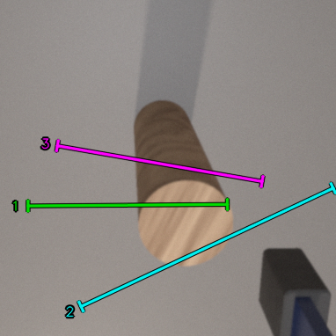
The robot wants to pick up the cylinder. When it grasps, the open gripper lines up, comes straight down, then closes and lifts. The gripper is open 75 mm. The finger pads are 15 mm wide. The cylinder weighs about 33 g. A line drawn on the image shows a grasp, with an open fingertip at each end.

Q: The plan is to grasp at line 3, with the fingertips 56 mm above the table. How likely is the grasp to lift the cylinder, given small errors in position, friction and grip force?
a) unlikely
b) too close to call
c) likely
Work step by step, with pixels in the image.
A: Open fingertips: (57, 145) and (262, 181)
Way in: clear.
The fingers overlap it by 43 mm from their tips.
Width at the pads: 27 mm
Once gripped, the pads press on it head-on.
Weight: about 33 g
Center of mass: (170, 164), 2 mm horizontally from the middle of where it's gripped
The pads can hold that.
Answer: c
